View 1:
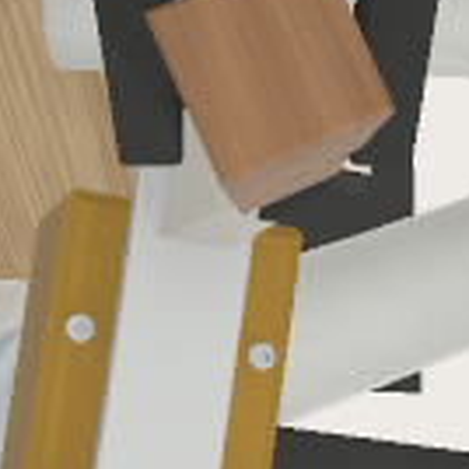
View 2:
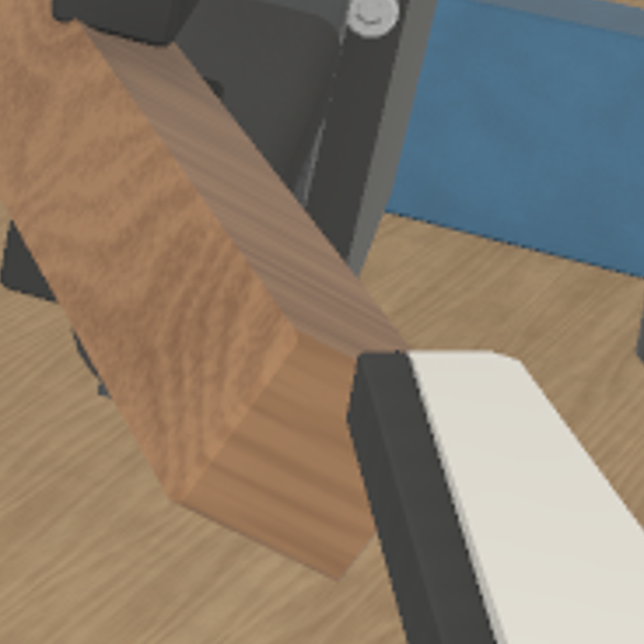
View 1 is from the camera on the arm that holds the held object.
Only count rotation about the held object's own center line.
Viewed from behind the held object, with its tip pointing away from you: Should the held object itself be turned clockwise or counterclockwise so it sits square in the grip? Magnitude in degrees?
Clockwise, 24°

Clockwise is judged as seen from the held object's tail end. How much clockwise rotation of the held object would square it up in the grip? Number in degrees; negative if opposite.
24

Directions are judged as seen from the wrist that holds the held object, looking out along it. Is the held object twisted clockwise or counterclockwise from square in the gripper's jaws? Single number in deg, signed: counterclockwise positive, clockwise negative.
24
